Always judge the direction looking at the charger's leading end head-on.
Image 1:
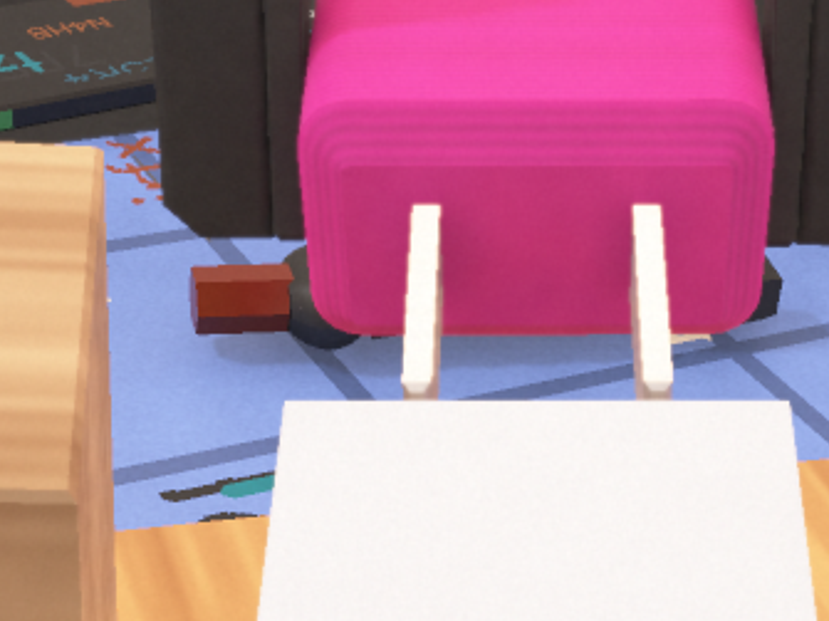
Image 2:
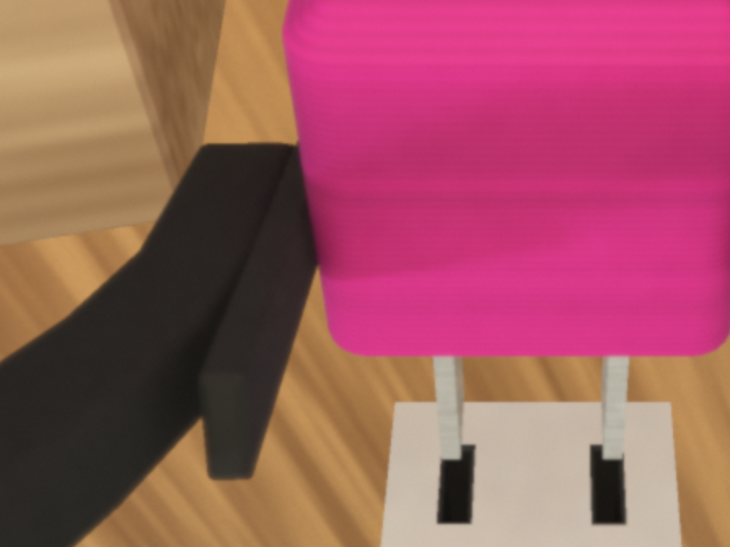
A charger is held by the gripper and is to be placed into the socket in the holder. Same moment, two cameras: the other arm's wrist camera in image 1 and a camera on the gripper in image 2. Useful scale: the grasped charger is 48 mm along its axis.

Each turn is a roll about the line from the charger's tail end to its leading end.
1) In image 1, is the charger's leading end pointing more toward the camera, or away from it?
Toward
